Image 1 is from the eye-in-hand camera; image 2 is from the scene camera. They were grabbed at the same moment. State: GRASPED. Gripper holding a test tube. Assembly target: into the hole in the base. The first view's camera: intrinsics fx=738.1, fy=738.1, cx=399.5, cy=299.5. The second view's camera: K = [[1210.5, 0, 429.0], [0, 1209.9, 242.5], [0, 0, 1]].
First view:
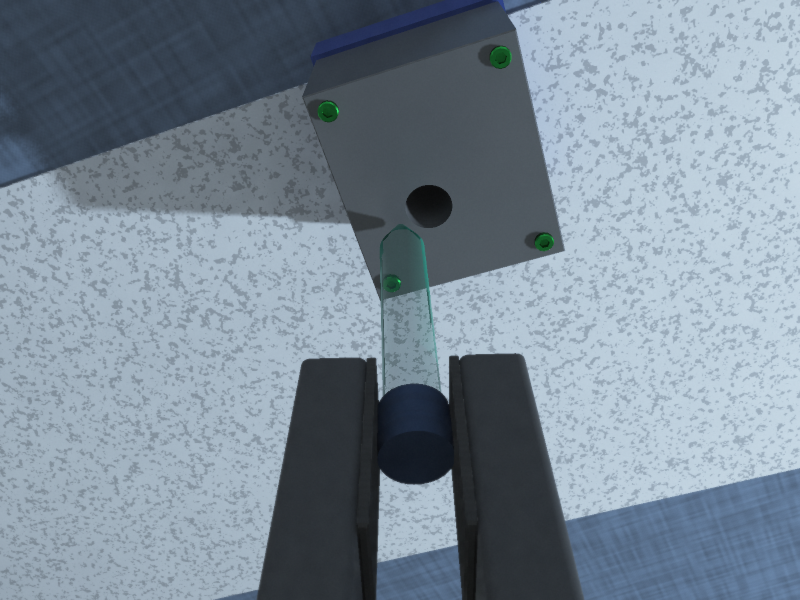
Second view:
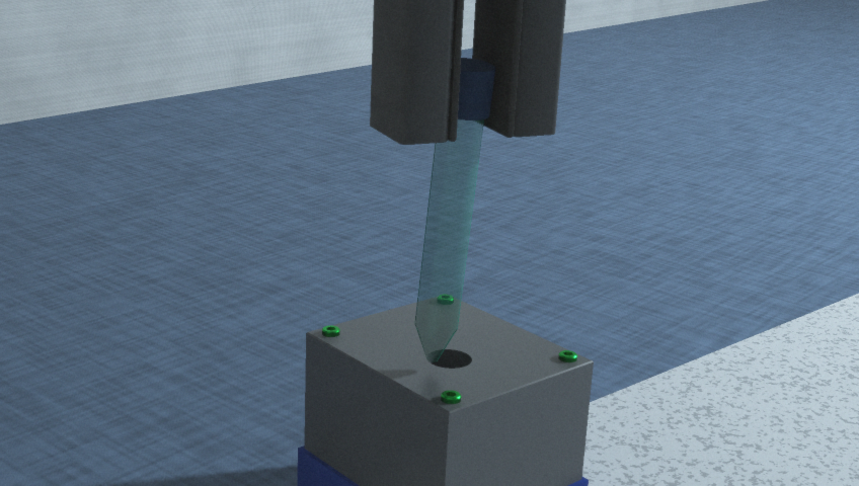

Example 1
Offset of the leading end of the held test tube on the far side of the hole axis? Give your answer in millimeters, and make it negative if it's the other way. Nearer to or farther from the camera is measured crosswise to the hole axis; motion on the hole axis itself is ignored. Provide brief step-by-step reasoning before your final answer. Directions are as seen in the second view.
The second view: tip at (432, 359), hole at (449, 358)
The first view: tip at (400, 228), hole at (428, 206)
Let g be the gap along the axis, d the offset away from the second view's camera, and s the offset to the right in the second view
s ≈ -5.0 mm
In the second view it looks -0.6 mm out along the axis: 0.91 g + 0.41 d = -0.6
In the first view it looks 5.5 mm out along the axis: 0.41 g - 0.78 d + 0.47 s = 5.5
Solving: g = 3.1 mm, d = -8.4 mm
=> -8.4
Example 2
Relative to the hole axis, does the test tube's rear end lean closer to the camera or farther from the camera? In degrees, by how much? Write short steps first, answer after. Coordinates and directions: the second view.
If it were straight, the test tube would be seen about 66° from end-on
It's seen about 63° from end-on
Its rear end leans 66 - 63 = 3° closer to the camera, so its tip points farther from the camera
=> 3 degrees closer
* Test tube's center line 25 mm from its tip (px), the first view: (404, 276)
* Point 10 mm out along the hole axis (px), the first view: (430, 221)
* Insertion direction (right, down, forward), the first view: [0.00, -0.52, 0.85]
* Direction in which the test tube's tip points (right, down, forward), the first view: [-0.03, -0.58, 0.81]
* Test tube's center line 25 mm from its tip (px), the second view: (441, 281)
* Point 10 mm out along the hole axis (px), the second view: (451, 327)
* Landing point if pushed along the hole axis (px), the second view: (431, 369)
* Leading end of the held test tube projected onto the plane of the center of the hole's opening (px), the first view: (400, 223)
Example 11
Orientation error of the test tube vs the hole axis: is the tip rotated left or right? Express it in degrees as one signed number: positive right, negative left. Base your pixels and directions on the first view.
-2
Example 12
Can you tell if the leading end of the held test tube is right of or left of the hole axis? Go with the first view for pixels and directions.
Left
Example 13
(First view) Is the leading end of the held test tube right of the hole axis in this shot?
No
